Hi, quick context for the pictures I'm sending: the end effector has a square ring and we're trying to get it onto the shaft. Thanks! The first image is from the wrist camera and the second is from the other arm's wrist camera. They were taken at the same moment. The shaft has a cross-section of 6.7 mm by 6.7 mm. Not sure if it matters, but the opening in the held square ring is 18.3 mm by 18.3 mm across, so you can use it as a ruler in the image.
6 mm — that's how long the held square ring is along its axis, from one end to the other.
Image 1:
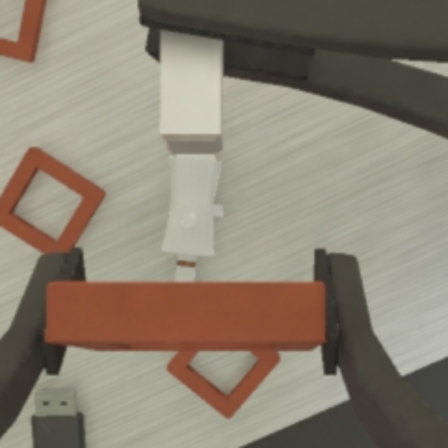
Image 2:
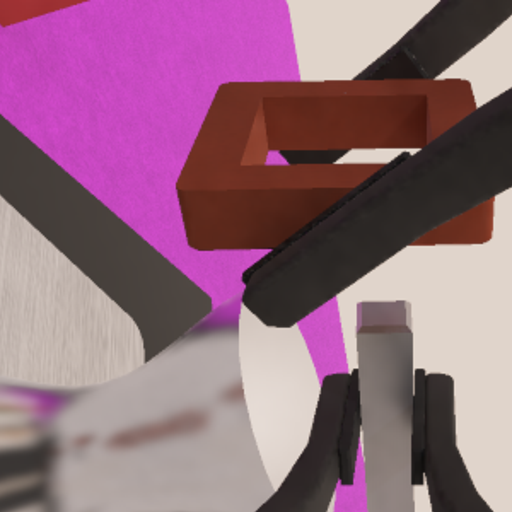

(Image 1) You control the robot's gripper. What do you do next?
It's lined up and straight, so guide it straight on.

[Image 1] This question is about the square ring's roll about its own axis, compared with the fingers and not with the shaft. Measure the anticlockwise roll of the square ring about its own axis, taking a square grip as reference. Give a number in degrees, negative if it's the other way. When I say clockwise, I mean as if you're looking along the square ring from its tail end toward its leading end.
1
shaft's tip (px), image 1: (192, 147)
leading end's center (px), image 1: (196, 295)
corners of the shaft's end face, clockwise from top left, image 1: (167, 141), (214, 141), (216, 153), (172, 153)
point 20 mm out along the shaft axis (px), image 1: (191, 320)
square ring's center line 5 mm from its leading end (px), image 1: (196, 337)
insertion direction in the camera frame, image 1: [0.00, -1.00, 0.08]
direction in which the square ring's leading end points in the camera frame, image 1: [0.00, -1.00, 0.08]
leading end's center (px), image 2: (345, 183)
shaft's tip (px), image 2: (383, 312)
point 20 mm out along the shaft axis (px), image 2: (378, 152)
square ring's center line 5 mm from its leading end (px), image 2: (342, 137)
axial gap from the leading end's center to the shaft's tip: 1.7 cm
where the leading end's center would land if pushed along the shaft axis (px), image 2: (354, 314)
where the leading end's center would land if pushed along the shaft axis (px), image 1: (197, 155)
